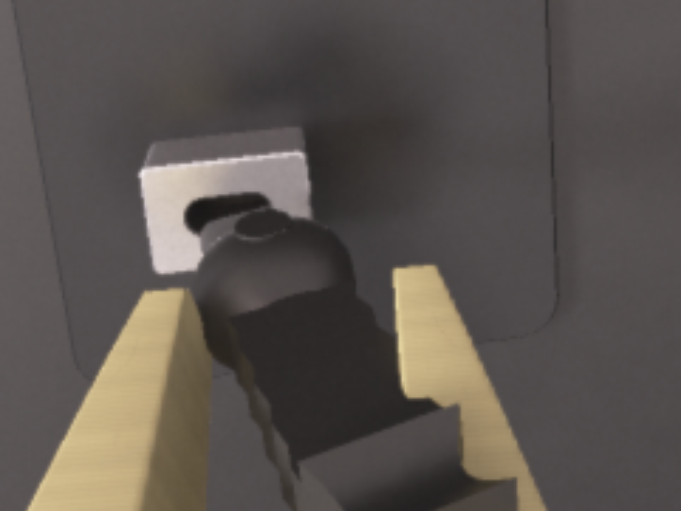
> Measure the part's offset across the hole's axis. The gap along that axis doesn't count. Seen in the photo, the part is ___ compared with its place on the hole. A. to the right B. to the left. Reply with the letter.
A

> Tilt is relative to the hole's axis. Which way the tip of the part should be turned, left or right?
It should be turned to the right.

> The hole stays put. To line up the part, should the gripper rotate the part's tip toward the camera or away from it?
Rotate the tip 4° toward the camera.

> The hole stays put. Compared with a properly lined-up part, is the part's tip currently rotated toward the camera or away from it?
The tip is rotated 4° away from the camera.

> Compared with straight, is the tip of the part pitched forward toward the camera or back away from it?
The tip is pitched back away from the camera.
